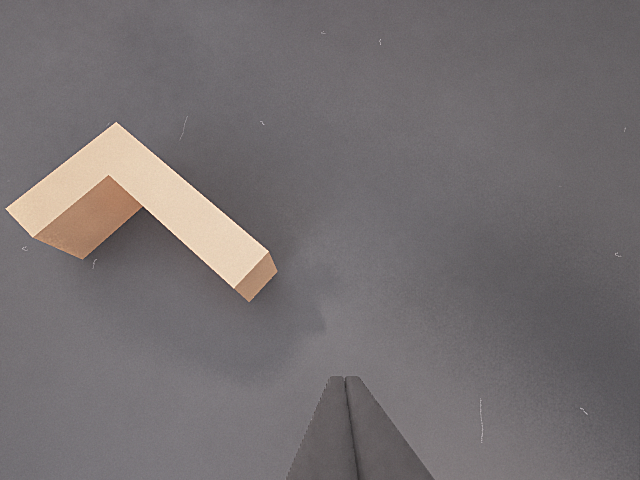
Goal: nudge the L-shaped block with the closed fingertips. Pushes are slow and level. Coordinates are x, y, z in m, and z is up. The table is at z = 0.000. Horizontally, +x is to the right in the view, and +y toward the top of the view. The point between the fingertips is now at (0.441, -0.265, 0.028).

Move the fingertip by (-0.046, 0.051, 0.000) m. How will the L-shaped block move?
It slides along with almost no turn.
